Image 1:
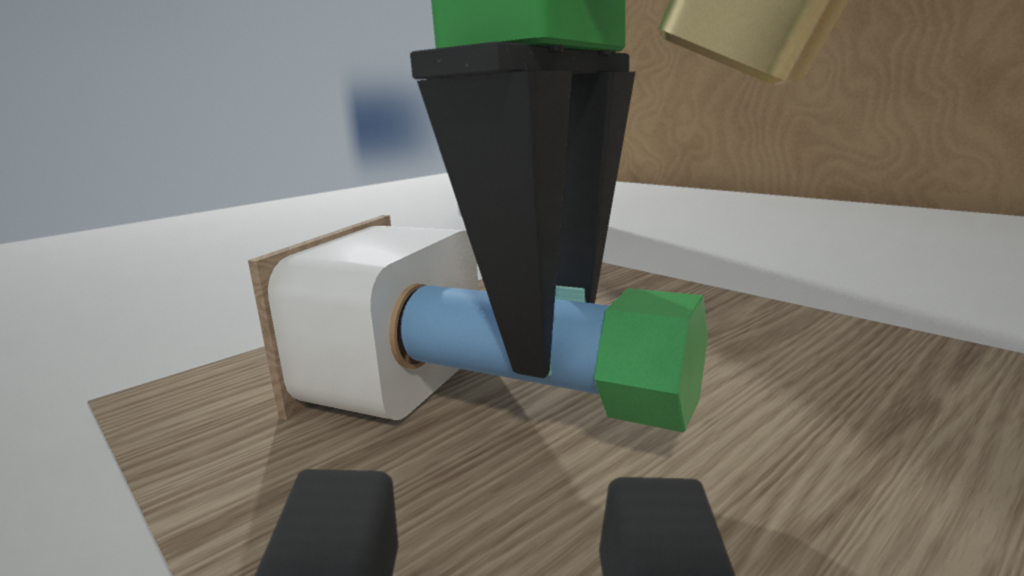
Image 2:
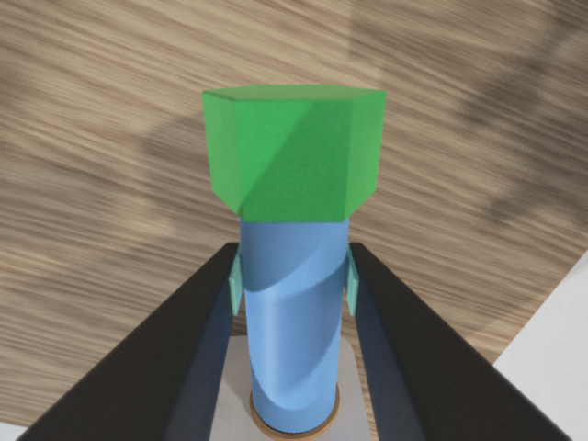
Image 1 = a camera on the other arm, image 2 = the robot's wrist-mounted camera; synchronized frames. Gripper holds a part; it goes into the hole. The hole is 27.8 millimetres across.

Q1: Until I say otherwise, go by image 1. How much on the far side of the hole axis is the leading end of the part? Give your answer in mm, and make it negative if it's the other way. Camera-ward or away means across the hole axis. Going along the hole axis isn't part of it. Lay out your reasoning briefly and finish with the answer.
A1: Image 1: leading end at [421, 322], hole at [419, 326]
Image 2: leading end at [293, 396], hole at [294, 394]
Let g be the gap along the axis, d the offset away from image 1's camera, and s the offset downward in image 1
s ≈ -1.5 mm
In image 1 it looks 0.5 mm out along the axis: 0.85 g + 0.53 d = 0.5
In image 2 it looks -0.2 mm across the axis (right is positive): -0.86 d + 0.5 s = -0.2
Solving: g = 1.0 mm, d = -0.6 mm
Final answer: -0.6
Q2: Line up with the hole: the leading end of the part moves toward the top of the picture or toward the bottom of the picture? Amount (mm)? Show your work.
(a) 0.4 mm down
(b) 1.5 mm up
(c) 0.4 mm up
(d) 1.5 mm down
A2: Leading end at [421, 322], hole at [419, 326]
Gap along the axis ≈ 1.0 mm
Pushed straight in, it lands at [418, 322]
Its miss has a component of 4.1 px toward the top of the picture
Scale that way ≈ 2.77 px/mm
Offset = 4.1 / 2.77 = 1.5 mm
Final answer: d
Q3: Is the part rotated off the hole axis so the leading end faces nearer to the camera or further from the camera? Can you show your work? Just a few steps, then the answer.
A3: If it were straight, the part would be seen about 58° from end-on
It's seen about 54° from end-on
Its tail end leans 58 - 54 = 4° nearer to the camera, so its leading end points further from the camera
Final answer: further
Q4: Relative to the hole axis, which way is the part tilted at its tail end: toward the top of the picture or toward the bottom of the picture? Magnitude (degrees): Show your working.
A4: Leading end at [421, 322]
50 mm back along its center line: [546, 341]
If it were straight, that would be at [551, 339]
The difference has a component of 2.7 px toward the bottom of the picture
At about 3.09 px/mm, that's 2.7 / 3.09 = 0.9 mm
Its tail end leans asin(0.9 / 50) = 1° that way, so its leading end points toward the top of the picture
Final answer: down, 1°
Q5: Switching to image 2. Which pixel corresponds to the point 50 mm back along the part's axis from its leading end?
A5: [293, 272]
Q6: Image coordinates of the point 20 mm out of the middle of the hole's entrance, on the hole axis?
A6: [289, 350]
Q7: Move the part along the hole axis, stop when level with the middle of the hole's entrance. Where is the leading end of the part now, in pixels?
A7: [294, 398]
